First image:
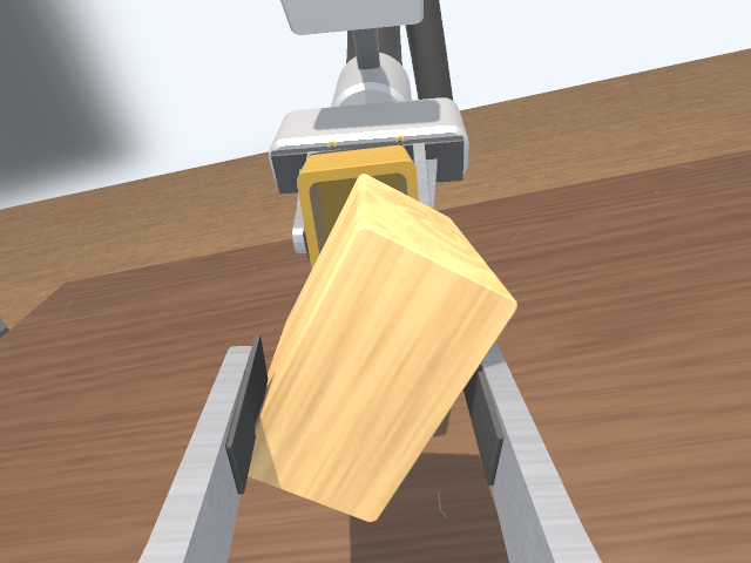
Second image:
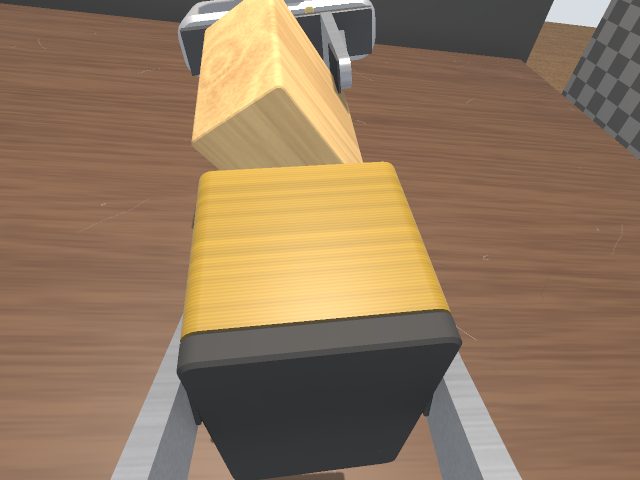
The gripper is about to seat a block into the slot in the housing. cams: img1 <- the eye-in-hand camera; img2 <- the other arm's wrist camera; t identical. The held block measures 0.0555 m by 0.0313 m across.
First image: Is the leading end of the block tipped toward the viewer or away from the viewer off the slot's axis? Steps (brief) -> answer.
Leading end at (365, 275)
50 mm back along its center line: (367, 351)
If it were straight, that would be at (370, 366)
The difference has a component of 14.4 px toward the viewer
At about 3.93 px/mm, that's 14.4 / 3.93 = 3.7 mm
Its tail end leans asin(3.7 / 50) = 4° that way, so its leading end points away from the viewer
Answer: away

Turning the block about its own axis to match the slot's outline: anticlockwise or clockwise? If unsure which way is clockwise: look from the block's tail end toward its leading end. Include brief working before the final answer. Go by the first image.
Across its leading end, its midline runs from (321, 254) to (408, 295)
Matched to the slot, that would run from (317, 280) to (414, 269)
So it's rolled about 34° clockwise
Answer: anticlockwise

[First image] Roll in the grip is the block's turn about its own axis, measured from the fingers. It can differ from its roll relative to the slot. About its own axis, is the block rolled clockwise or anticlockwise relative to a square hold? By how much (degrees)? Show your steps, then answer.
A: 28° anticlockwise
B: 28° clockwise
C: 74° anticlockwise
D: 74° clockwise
Across its leading end, its midline runs from (321, 254) to (408, 295)
Square in the fingers, that would run from (316, 276) to (414, 274)
So it's rolled about 28° clockwise
Answer: B

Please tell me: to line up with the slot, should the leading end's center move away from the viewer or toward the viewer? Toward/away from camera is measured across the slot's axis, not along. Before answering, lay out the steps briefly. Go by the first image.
The first image: leading end at (365, 275), slot at (366, 255)
The second image: leading end at (292, 177), slot at (300, 265)
Let g be the gap along the axis, d the offset away from the first image's camera, and s the offset to the right in the first image
s ≈ -0.5 mm
In the first image it looks 6.1 mm out along the axis: 0.36 g + 0.93 d = 6.1
In the second image it looks 27.4 mm out along the axis: 0.78 g - 0.62 d = 27.4
Solving: g = 30.8 mm, d = -5.4 mm
Answer: away
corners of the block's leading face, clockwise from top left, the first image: (361, 173), (452, 220), (369, 363), (285, 326)
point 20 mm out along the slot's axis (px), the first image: (367, 276)
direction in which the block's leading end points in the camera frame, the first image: [-0.03, -0.34, 0.94]
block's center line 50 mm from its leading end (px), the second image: (282, 87)
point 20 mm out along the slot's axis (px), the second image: (294, 214)
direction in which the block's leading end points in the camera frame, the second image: [0.11, 0.78, -0.61]
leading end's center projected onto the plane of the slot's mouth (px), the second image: (301, 252)
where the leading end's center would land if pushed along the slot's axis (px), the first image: (364, 242)

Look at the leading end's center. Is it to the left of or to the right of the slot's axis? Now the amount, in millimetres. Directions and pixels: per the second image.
right, 0.5 mm

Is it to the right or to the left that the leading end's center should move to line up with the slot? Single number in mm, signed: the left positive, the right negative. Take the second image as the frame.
0.5
